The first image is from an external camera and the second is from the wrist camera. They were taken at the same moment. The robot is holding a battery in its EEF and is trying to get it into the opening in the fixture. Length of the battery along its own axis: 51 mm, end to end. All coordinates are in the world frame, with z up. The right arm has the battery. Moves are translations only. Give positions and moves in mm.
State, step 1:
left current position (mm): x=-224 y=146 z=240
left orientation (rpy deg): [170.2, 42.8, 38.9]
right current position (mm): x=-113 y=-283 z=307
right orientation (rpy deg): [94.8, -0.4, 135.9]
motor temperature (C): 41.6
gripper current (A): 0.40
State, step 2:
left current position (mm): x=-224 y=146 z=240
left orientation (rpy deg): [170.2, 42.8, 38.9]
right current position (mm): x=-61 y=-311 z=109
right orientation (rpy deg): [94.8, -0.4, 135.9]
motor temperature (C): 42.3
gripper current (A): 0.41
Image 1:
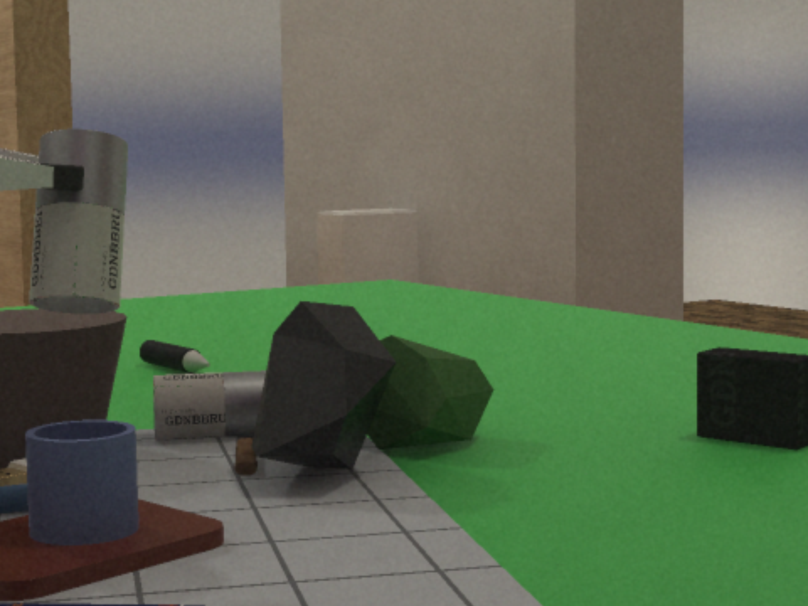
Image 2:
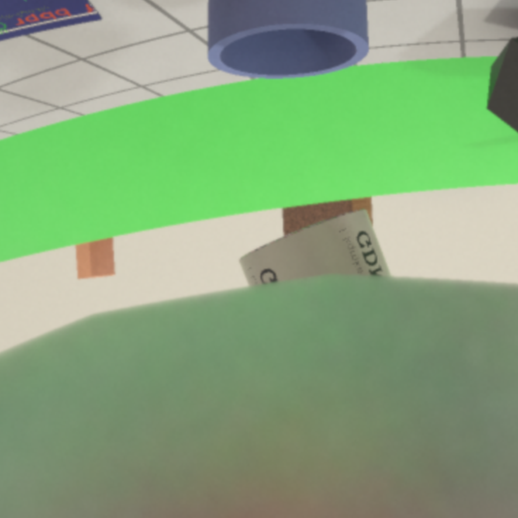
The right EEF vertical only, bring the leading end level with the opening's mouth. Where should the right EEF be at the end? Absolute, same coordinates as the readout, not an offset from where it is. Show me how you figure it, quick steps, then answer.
Now at x=-61 y=-311 z=109
Move by x=0 y=0 z=-36
x: -61 + 0 = -61
y: -311 + 0 = -311
z: 109 - 36 = 73
Answer: x=-61 y=-311 z=73
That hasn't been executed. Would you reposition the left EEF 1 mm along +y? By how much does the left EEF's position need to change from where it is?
x=0 y=1 z=0
